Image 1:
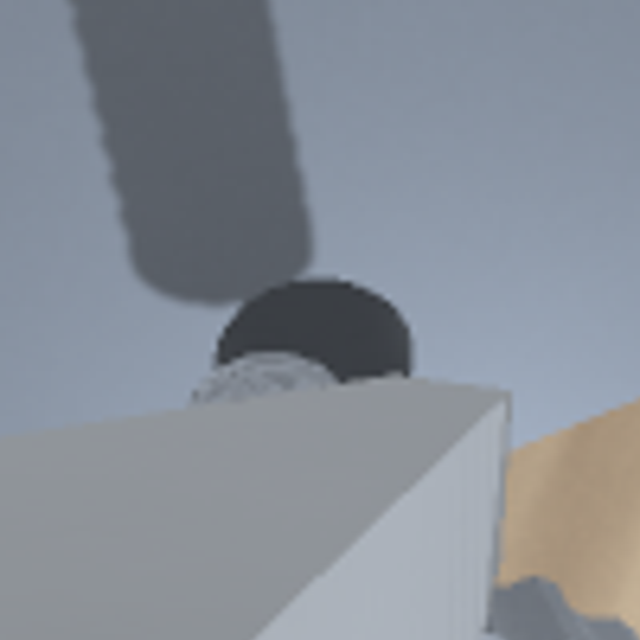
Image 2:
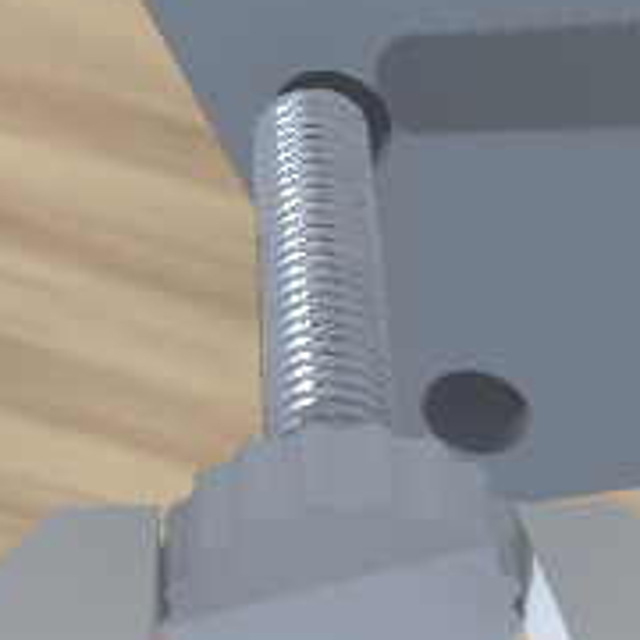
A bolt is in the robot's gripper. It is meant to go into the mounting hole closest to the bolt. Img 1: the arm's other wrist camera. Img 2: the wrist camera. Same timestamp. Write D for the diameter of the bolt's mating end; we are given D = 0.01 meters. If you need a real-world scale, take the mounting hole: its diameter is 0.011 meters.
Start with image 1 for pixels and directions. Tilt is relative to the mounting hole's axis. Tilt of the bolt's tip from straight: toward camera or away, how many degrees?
Away, 16°
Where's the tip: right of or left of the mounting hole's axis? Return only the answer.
left
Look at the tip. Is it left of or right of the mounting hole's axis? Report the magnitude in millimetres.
left, 3.2 mm
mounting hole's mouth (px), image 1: (314, 362)
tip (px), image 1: (270, 436)
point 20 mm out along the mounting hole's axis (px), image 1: (368, 594)
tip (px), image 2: (310, 135)
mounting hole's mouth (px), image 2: (331, 125)
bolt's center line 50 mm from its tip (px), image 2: (338, 583)
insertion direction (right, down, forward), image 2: [0.27, -0.73, 0.63]
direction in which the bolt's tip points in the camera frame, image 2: [-0.02, -0.76, 0.65]
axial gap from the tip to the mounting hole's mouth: 6.3 mm
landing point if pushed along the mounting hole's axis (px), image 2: (328, 93)
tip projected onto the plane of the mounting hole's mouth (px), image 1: (256, 366)
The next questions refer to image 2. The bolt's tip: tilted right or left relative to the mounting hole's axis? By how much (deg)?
left, 16 degrees
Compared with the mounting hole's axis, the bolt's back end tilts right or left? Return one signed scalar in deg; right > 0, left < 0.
16
